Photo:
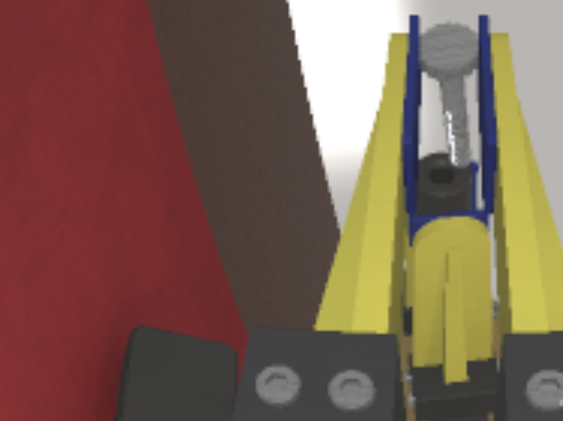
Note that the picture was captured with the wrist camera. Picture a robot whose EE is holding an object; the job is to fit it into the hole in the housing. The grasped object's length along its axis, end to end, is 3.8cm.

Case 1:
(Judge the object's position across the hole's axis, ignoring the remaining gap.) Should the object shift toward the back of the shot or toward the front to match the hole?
Toward the back

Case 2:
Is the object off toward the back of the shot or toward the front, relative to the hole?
Toward the front

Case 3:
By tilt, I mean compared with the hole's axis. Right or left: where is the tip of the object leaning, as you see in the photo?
right

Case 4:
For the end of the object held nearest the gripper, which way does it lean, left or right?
left

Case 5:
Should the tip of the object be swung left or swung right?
It should be swung left.

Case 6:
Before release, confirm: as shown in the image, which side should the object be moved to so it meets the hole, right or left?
Left

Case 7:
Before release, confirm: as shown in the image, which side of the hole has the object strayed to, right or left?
Right

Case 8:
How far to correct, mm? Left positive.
4 mm

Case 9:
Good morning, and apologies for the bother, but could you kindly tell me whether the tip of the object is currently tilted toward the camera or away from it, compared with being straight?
Away

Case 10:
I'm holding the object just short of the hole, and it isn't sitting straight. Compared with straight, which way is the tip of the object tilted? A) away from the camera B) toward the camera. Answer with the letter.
A
